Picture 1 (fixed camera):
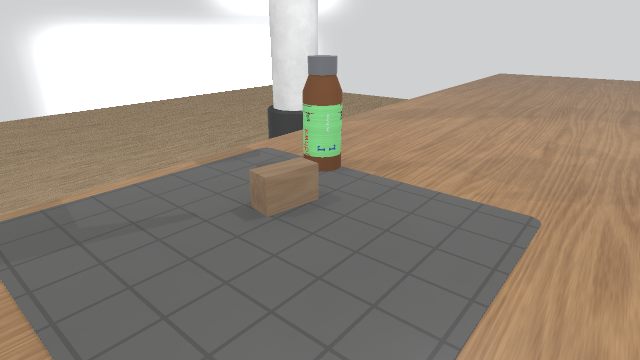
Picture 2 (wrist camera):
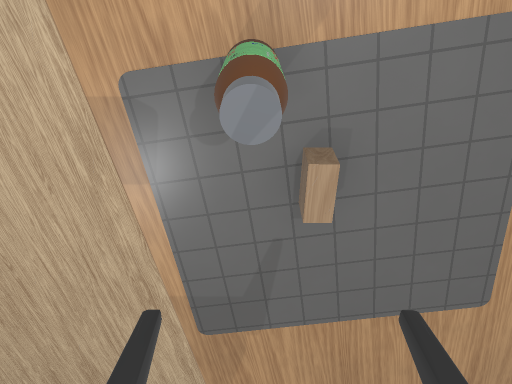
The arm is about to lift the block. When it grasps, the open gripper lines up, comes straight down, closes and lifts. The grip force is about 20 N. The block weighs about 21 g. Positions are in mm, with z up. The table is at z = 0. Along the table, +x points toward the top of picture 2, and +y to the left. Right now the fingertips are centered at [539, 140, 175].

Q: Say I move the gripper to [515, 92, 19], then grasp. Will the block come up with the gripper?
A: Yes.

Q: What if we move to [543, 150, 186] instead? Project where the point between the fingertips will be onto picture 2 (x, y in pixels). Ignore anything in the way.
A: [253, 333]

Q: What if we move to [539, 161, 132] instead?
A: [230, 241]
